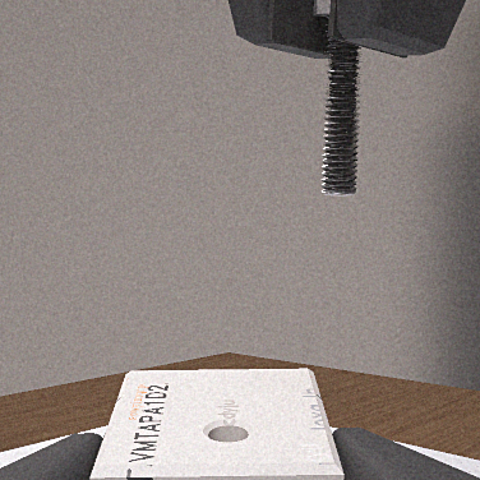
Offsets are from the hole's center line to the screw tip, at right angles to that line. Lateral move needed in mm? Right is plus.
-14 mm
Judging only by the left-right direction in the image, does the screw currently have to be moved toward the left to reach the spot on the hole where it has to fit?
Yes
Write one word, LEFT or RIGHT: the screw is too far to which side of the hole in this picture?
RIGHT
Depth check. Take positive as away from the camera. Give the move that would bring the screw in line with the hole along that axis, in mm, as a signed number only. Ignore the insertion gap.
-14
